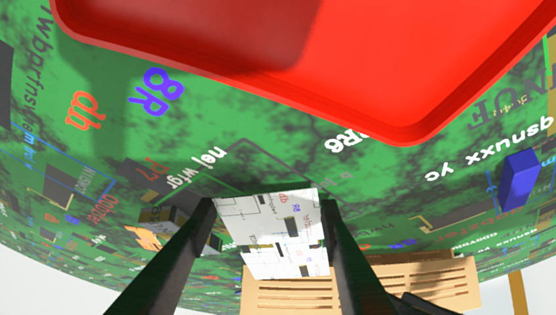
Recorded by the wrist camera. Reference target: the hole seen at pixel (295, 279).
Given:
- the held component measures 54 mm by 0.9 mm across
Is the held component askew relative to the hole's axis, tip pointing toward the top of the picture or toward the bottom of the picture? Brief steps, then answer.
Tip at (291, 277)
50 mm back along its center line: (277, 237)
If it were straight, that would be at (293, 258)
The difference has a component of 23.3 px toward the top of the picture
At about 1.66 px/mm, that's 23.3 / 1.66 = 14.0 mm
Its back end leans asin(14.0 / 50) = 16° that way, so its tip points toward the bottom of the picture
Answer: Down

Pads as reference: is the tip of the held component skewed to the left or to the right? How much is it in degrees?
Right, 11°
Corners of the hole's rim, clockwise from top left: (259, 277), (331, 278), (331, 281), (259, 279)
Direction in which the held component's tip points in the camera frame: [0.19, 0.78, 0.59]

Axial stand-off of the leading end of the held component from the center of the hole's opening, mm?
Can't tell exactly from nearly end-on: about 1 to 24 mm. A look from the side would settle it.
